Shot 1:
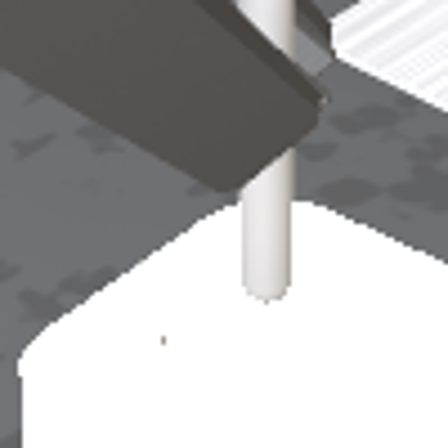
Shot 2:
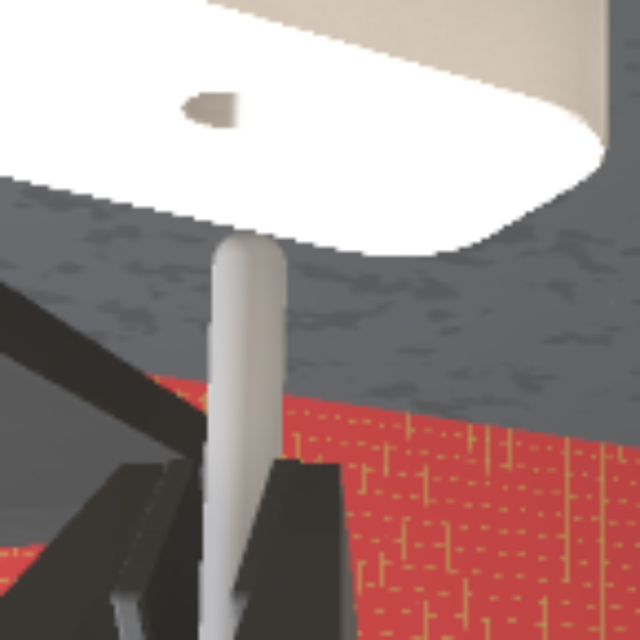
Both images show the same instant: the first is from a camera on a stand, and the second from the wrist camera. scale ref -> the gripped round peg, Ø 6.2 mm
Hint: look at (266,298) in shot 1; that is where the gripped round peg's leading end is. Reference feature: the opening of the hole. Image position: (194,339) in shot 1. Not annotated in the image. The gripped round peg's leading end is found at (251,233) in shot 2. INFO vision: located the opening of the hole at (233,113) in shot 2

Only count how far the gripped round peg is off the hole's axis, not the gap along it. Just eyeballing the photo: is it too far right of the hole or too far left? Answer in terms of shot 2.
It's too far right.
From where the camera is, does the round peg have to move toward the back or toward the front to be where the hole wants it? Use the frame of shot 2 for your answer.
front
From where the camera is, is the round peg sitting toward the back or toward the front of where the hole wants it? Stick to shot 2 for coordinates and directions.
back
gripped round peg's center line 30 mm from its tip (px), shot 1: (265,87)
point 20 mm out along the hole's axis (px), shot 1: (191,203)
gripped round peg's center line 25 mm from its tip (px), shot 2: (241,520)
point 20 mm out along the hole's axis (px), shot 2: (225,352)
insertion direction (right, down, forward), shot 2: [0.00, -0.99, 0.15]
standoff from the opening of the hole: 6.8 mm
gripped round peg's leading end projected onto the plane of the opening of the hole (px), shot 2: (253,158)
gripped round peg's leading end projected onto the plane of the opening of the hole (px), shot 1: (267,343)
